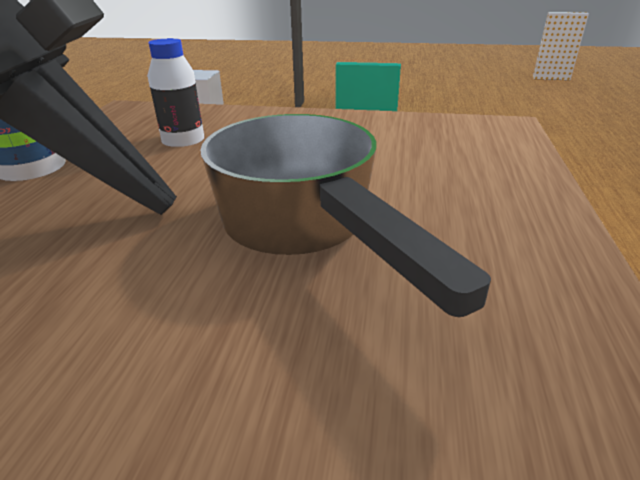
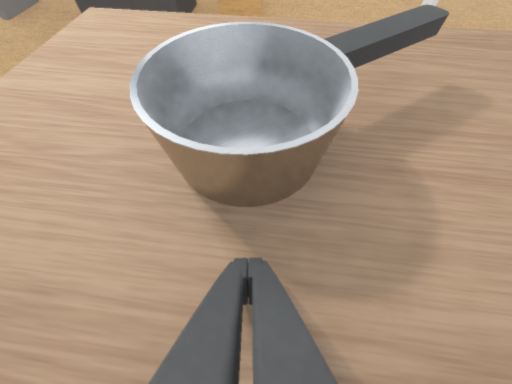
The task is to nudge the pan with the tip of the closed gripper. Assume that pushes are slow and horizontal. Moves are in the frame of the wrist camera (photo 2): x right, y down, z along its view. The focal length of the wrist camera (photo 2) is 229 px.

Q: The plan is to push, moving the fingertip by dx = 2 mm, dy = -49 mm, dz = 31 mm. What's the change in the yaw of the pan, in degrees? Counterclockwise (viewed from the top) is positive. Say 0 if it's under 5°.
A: 0

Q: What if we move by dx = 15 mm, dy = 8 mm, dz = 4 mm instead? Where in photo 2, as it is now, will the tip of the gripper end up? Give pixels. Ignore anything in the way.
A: [275, 281]
